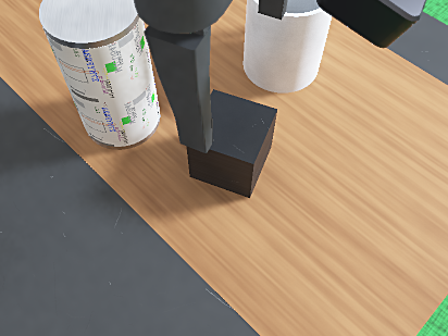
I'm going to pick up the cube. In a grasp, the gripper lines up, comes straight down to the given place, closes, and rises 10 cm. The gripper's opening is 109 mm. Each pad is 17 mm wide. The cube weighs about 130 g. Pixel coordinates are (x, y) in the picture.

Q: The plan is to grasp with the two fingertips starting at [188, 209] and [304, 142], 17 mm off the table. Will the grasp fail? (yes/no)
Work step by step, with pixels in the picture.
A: Way in: clear.
The fingers overlap it by 34 mm from their tips.
They meet a corner or a slope.
That's too steep for friction to hold.
Answer: yes
